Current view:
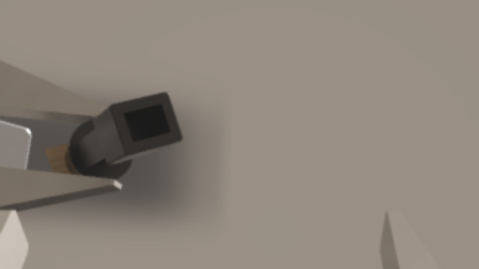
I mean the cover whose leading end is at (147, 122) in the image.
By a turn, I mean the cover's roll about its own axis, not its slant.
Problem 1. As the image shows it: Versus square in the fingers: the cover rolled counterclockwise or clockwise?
Counterclockwise
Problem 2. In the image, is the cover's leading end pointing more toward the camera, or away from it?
Toward
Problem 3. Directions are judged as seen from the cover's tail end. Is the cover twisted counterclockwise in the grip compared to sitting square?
No
